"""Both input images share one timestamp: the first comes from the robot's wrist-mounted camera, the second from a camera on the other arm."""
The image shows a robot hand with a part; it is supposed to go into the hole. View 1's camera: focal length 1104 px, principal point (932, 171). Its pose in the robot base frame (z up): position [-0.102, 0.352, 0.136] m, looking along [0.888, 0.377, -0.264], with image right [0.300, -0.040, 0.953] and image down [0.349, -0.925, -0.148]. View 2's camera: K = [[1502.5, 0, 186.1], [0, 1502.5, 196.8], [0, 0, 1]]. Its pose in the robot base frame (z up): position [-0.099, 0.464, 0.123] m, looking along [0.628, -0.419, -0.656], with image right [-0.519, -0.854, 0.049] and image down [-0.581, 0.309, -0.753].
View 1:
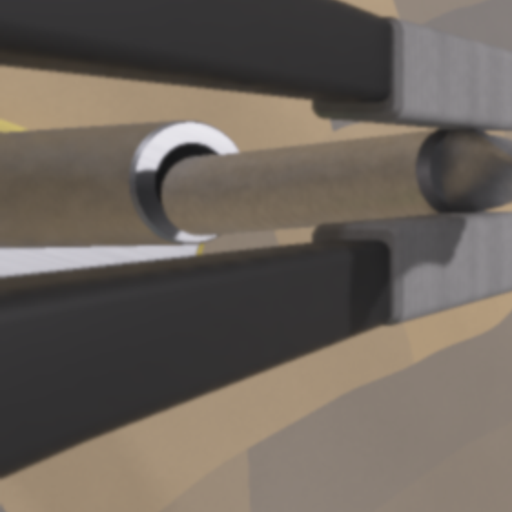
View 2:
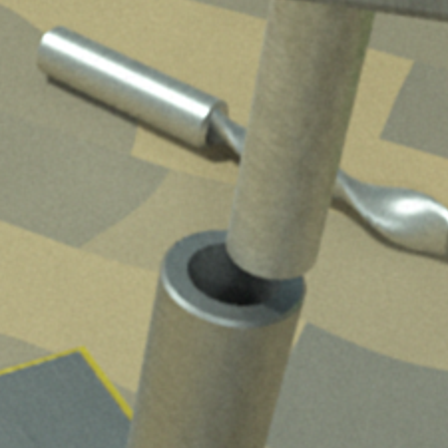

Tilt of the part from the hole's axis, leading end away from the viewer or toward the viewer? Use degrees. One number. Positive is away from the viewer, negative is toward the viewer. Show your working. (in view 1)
If it were straight, the part would be seen about 38° from end-on
It's seen about 39° from end-on
Its back end leans 39 - 38 = 1° away from the viewer, so its leading end points toward the viewer
Answer: -1

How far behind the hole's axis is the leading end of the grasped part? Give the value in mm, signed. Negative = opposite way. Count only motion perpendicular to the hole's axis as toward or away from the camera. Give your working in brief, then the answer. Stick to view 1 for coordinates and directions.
View 1: leading end at (194, 197), hole at (194, 182)
View 2: leading end at (270, 254), hole at (234, 274)
Let g be the gap along the axis, d the offset away from view 1's camera, and s the offset downward in view 1
s ≈ 1.7 mm
In view 1 it looks -0.1 mm out along the axis: 0.62 g + 0.78 d - 0.01 s = -0.1
In view 2 it looks 3.0 mm across the axis (right is positive): -0.89 d + 0.45 s = 3.0
Solving: g = 3.0 mm, d = -2.5 mm
Answer: -2.5

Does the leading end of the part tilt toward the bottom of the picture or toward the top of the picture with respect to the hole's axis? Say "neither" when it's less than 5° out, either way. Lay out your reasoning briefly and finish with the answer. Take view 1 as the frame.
Leading end at (194, 197)
30 mm back along its center line: (411, 175)
If it were straight, that would be at (411, 189)
The difference has a component of 13.3 px toward the top of the picture
At about 9.72 px/mm, that's 13.3 / 9.72 = 1.4 mm
Its back end leans asin(1.4 / 30) = 3° that way, so its leading end points toward the bottom of the picture
Answer: neither
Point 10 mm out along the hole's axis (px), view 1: (261, 179)
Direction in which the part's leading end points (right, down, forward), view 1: [-0.95, 0.08, 0.30]
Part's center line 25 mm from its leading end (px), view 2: (316, 35)
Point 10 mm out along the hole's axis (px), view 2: (252, 192)
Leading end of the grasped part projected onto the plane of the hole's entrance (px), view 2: (264, 278)
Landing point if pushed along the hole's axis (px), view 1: (174, 198)
